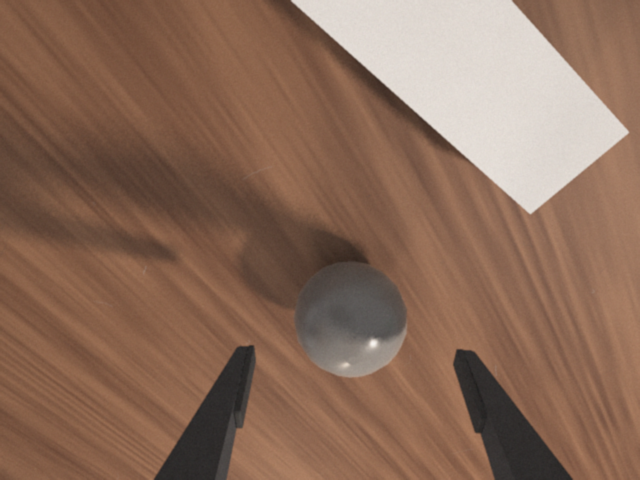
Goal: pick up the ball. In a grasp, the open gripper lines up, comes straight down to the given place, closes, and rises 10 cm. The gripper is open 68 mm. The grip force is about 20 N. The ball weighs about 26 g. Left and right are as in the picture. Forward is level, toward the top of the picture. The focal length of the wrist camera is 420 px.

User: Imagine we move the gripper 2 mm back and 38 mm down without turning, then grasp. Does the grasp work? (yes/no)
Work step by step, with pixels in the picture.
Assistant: Open fingertips: (269, 290) and (430, 292)
Their height above the table: 4 mm
Way in: clear.
The fingers overlap it by 39 mm from their tips.
Width at the pads: 43 mm
Once gripped, the pads press on it head-on.
Weight: about 26 g
Center of mass: (350, 317), 0 mm horizontally from the middle of where it's gripped
The pads can hold that.
Answer: yes

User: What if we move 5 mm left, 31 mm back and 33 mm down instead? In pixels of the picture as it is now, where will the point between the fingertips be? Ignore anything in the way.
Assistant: (335, 348)

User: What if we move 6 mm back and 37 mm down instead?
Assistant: (349, 298)

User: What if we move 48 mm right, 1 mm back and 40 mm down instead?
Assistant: (463, 287)

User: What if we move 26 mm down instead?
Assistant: (351, 305)
